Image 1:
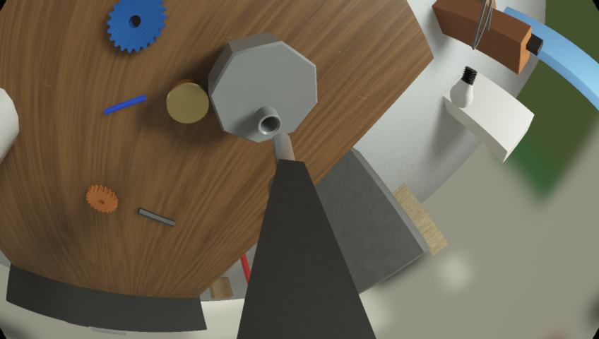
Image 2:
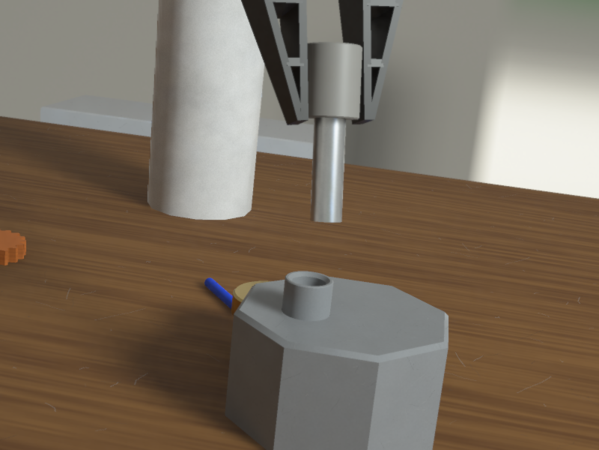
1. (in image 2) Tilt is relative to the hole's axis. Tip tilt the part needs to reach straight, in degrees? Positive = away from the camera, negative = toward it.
+11°
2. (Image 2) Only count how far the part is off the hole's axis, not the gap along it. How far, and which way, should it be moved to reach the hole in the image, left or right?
3.9 mm left
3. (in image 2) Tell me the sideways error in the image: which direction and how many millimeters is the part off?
Right, 3.9 mm
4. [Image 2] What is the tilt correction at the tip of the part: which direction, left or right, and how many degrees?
Left, 4°
